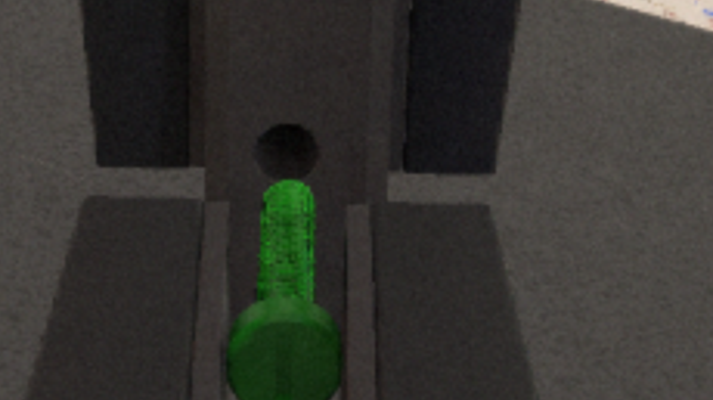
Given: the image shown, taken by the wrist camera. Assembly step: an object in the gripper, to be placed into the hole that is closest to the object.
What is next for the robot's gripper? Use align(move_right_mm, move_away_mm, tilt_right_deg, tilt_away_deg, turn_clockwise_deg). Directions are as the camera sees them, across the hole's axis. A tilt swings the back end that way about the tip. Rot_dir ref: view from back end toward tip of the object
align(-0.2, -0.2, 0, 0, 0)
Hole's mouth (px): x=286, y=154
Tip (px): x=288, y=203
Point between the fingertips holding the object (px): x=285, y=295
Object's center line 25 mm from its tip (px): x=284, y=349
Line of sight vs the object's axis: 22°
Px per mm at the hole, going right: 12.7
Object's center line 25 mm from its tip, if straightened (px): x=285, y=350
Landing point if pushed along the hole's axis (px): x=289, y=156
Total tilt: 0°
